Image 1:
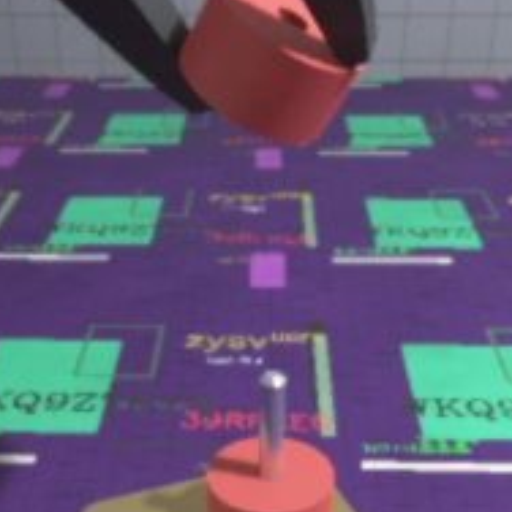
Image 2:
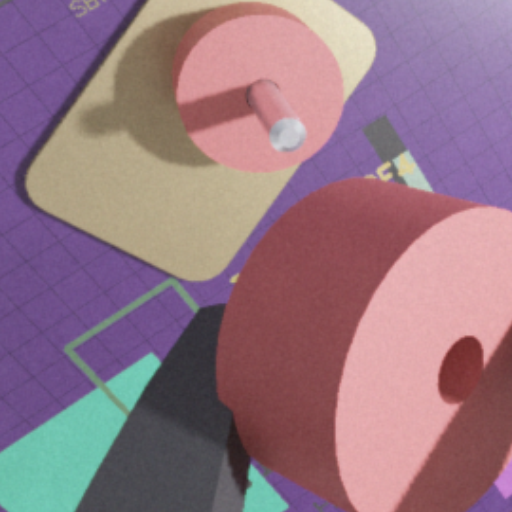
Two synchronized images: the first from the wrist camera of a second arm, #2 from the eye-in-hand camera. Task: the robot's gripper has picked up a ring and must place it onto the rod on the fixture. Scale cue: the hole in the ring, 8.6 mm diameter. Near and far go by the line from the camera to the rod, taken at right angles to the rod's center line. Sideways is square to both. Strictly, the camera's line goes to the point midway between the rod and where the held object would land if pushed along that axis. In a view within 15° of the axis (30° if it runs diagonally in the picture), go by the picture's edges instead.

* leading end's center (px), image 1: [252, 92]
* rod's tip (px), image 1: [272, 374]
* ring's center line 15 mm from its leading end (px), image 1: [281, 39]
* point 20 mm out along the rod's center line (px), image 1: [273, 314]
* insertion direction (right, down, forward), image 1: [0.01, 0.84, 0.54]
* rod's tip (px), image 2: [289, 137]
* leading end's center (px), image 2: [343, 324]
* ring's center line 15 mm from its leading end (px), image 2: [425, 356]
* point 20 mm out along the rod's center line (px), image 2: [307, 167]
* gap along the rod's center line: 81.3 mm
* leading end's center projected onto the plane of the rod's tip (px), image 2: [256, 147]
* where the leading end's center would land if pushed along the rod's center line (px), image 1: [250, 370]
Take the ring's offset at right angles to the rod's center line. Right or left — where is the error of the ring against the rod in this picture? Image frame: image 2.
Left
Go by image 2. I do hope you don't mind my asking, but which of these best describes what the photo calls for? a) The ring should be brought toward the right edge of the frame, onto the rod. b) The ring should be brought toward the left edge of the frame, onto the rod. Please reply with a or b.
a
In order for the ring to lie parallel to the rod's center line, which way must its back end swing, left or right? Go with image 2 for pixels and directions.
left
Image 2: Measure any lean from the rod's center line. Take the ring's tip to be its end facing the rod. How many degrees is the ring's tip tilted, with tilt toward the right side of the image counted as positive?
-28.5°
